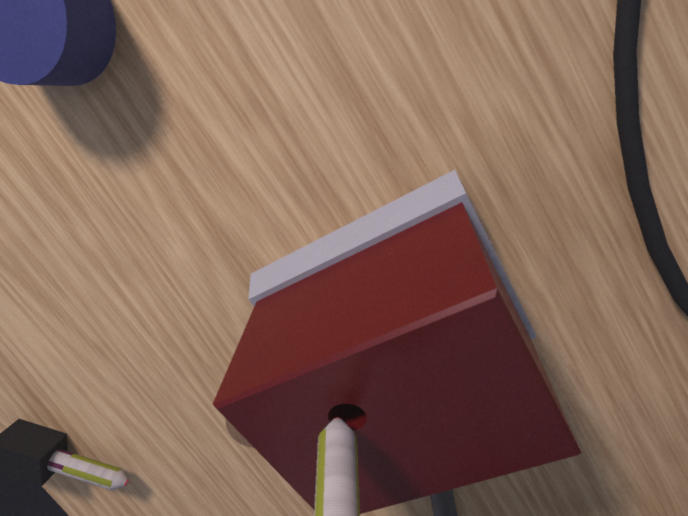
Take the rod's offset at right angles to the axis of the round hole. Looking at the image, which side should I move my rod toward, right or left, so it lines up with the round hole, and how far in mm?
Right, 2.6 mm
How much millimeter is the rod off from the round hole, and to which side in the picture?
2.6 mm to the left
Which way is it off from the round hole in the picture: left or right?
Left
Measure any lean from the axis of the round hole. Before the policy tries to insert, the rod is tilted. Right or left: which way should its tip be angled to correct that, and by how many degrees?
Right, 5 degrees
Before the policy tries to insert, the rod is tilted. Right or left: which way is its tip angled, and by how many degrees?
Left, 5 degrees
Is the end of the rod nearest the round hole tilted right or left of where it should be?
left
